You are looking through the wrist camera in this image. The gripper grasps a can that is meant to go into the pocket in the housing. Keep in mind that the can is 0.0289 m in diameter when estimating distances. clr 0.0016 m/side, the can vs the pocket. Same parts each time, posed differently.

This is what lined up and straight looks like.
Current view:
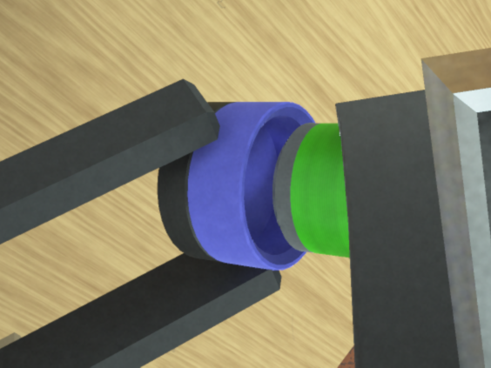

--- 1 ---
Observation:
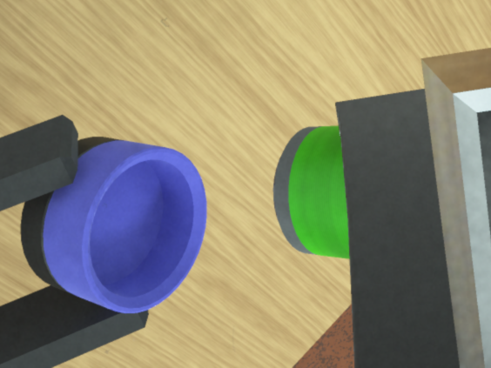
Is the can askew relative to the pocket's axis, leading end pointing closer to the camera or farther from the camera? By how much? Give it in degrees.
Farther, 3°

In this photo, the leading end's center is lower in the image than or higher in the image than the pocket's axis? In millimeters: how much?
Higher, 16.7 mm

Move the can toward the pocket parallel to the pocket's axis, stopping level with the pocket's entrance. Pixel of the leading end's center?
(209, 170)

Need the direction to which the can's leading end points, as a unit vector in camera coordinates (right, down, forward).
[-0.80, 0.08, 0.59]

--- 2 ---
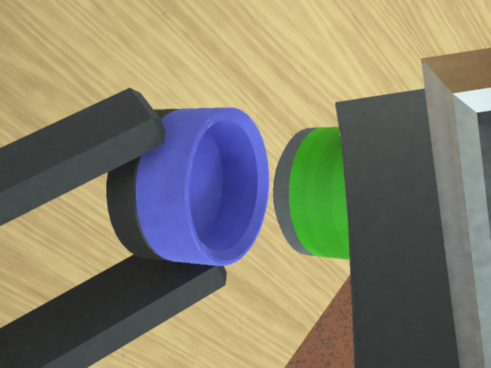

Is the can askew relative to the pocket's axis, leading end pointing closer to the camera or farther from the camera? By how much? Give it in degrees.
Farther, 9°

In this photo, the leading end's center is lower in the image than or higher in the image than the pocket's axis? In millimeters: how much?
Lower, 0.6 mm

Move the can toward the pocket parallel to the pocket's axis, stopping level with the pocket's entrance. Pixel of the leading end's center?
(229, 187)

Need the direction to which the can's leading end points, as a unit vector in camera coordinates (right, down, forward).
[-0.82, 0.09, 0.57]

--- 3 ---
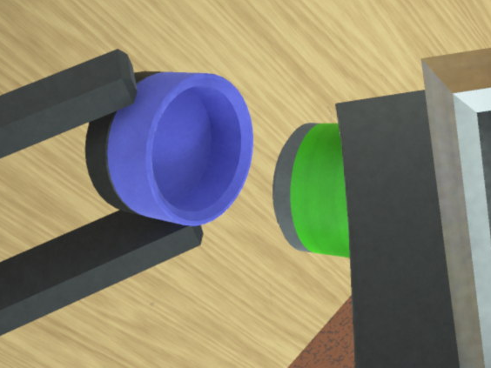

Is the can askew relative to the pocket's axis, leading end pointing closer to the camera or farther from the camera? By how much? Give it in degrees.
Closer, 5°

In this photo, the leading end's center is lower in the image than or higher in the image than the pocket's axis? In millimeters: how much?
Lower, 5.5 mm

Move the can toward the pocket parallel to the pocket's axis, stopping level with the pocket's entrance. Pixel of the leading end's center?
(210, 171)

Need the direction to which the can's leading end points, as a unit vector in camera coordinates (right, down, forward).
[-0.86, 0.04, 0.51]

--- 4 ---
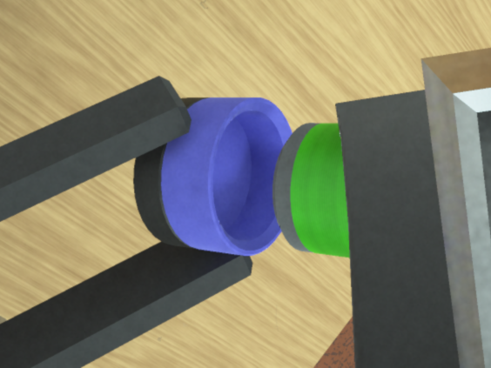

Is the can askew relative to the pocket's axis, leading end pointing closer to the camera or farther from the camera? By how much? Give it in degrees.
0°

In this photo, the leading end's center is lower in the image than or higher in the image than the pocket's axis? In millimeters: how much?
Lower, 1.7 mm

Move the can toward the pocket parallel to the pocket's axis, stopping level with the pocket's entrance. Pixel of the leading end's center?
(248, 181)

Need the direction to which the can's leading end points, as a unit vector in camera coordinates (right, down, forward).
[-0.86, 0.04, 0.51]

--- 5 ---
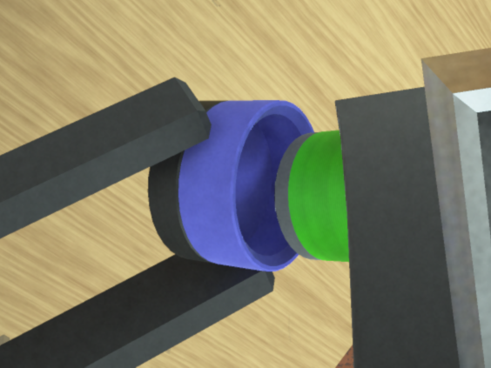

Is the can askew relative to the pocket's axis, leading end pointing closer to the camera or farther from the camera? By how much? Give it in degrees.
Farther, 9°

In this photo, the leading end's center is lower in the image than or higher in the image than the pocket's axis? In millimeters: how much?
Lower, 2.0 mm

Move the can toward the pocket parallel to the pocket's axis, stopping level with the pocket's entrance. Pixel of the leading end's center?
(296, 194)

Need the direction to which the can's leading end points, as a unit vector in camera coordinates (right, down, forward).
[-0.77, 0.15, 0.62]

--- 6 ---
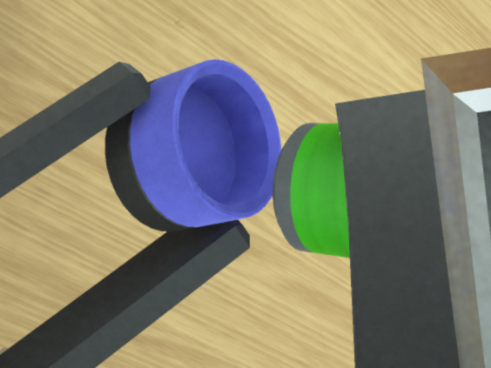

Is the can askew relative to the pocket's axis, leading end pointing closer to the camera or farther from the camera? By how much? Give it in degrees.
Closer, 2°

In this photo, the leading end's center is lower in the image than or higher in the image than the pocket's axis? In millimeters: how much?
Lower, 14.9 mm

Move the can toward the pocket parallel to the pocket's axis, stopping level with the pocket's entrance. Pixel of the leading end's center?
(257, 194)

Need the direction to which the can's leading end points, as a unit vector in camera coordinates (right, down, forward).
[-0.86, 0.04, 0.51]

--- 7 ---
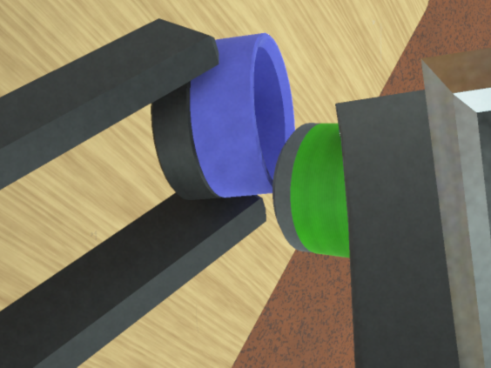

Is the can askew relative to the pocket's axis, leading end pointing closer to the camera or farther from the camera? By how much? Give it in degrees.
Farther, 18°

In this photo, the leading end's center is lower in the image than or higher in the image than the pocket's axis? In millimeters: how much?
Lower, 17.9 mm

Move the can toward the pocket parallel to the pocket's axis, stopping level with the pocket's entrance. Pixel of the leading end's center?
(278, 187)

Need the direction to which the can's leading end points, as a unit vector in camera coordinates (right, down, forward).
[-0.86, 0.04, 0.51]
